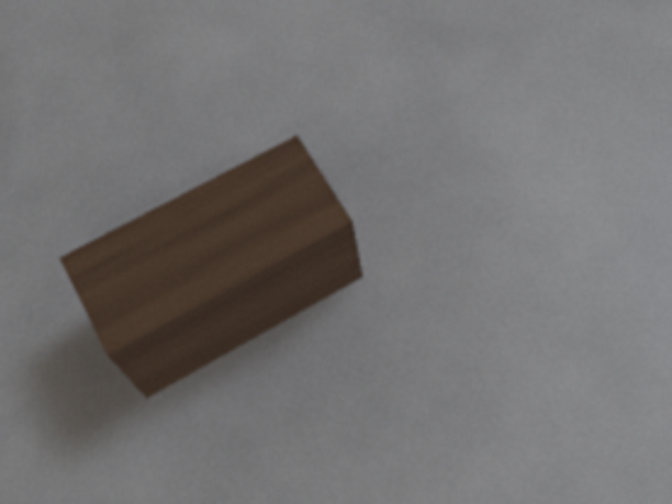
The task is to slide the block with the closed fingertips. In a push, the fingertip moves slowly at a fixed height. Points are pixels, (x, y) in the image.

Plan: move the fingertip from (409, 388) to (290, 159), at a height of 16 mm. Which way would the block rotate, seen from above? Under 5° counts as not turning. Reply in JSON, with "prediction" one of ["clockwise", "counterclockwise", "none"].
{"prediction": "counterclockwise"}
